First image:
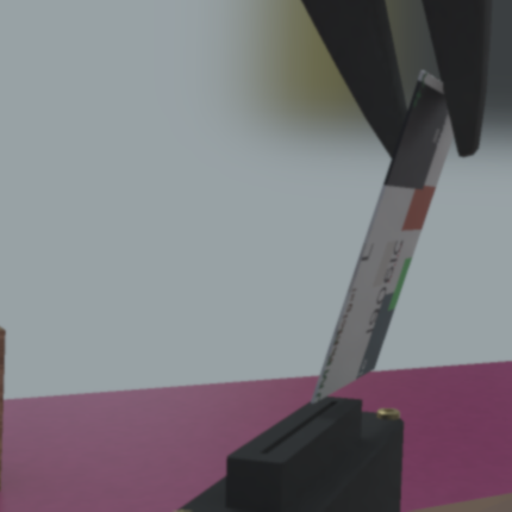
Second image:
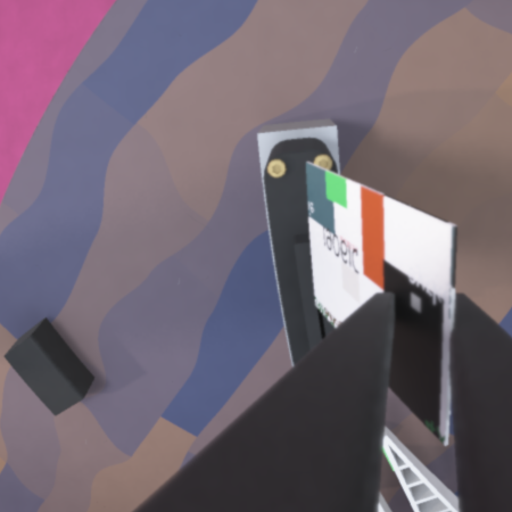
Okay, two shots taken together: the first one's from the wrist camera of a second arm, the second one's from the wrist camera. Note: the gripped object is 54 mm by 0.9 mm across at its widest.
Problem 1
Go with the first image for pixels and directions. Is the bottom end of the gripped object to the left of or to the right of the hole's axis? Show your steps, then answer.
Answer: Tip at (345, 384), hole at (303, 424)
Gap along the axis ≈ 3.0 mm
Pushed straight in, it lands at (345, 395)
Its miss has a component of 40.1 px to the right
Scale that way ≈ 3.9 px/mm
Offset = 40.1 / 3.9 = 10.3 mm
Answer: right

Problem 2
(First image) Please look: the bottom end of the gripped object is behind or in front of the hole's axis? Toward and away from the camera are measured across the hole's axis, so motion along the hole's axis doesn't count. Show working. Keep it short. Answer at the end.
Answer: The first image: tip at (345, 384), hole at (303, 424)
The second image: tip at (311, 236), hole at (321, 320)
Let g be the gap along the axis, d the offset away from the first image's camera, and s the offset to the right in the first image
s ≈ 10.3 mm
In the first image it looks 10.9 mm out along the axis: 0.97 g + 0.24 d - 0.01 s = 10.9
In the second image it looks -29.9 mm out along the axis: 0.48 g - 0.84 d - 0.24 s = -29.9
Solving: g = 2.9 mm, d = 34.3 mm
Answer: behind

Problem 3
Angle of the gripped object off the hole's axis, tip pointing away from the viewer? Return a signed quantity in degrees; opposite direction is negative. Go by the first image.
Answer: 5

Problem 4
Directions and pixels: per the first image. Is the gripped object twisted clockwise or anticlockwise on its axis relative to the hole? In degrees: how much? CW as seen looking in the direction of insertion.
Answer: clockwise, 3 degrees

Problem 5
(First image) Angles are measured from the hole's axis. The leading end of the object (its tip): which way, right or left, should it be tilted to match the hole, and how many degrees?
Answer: Right, 16°

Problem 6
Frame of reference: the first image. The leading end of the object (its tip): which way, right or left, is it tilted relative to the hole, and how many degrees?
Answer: Left, 16°

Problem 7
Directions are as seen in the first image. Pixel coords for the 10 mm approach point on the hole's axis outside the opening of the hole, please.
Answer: (305, 382)

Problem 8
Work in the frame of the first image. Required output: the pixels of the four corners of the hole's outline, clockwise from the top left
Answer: (260, 452), (331, 401), (338, 402), (268, 453)

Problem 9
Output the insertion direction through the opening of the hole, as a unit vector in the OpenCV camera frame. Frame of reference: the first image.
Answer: [-0.04, 1.00, 0.03]

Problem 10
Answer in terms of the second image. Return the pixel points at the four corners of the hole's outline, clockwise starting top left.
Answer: (310, 257), (315, 257), (332, 375), (327, 376)

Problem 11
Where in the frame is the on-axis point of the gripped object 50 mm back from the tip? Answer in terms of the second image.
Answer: (372, 288)

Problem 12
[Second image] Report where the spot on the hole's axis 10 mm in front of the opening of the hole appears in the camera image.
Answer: (323, 333)

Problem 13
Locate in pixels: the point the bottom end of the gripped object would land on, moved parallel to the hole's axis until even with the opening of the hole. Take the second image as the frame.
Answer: (310, 234)
